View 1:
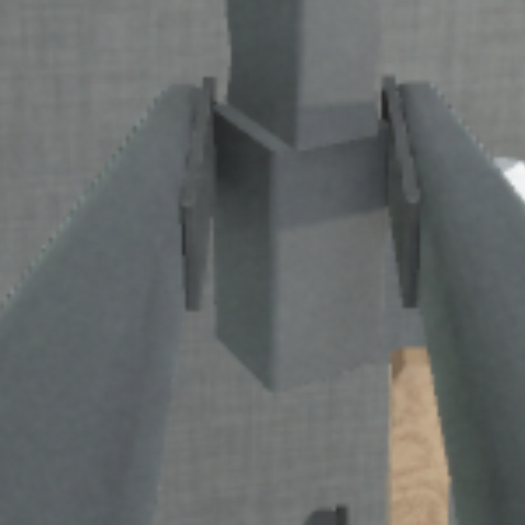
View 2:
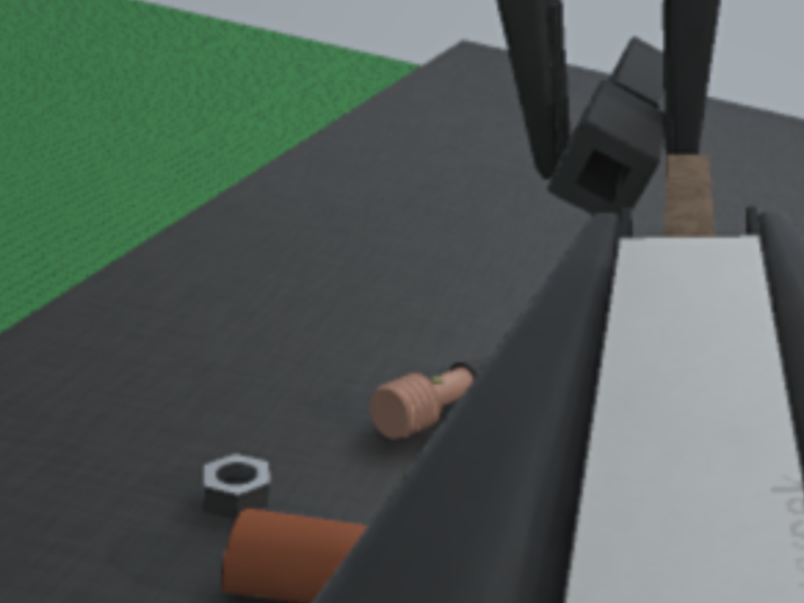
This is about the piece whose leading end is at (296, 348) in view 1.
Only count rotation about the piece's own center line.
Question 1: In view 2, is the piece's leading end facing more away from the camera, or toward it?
toward
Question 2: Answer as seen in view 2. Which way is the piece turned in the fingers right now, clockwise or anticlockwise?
clockwise
